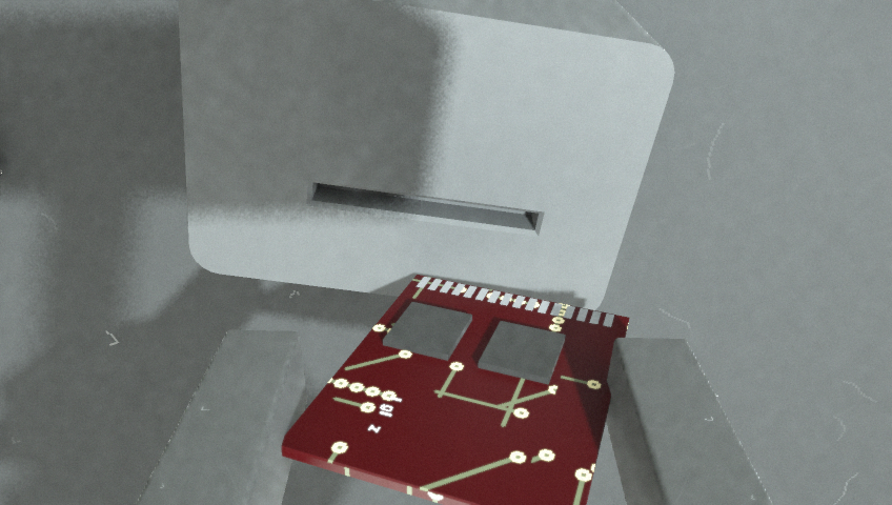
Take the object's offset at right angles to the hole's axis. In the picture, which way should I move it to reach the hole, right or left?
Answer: left
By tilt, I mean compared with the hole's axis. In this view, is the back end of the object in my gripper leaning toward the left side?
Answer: Yes
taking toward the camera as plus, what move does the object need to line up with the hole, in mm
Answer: +13.2 mm
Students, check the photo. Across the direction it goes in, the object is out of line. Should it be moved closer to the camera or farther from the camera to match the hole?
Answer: Closer
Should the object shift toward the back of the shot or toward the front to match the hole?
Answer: Toward the front
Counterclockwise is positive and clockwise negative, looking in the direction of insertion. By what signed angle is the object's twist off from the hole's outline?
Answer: +8°
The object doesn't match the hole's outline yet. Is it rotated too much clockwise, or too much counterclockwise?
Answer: It's rotated too much counterclockwise.
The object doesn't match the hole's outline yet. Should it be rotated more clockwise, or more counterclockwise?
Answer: It should be rotated more clockwise.
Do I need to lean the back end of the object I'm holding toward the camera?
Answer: No.
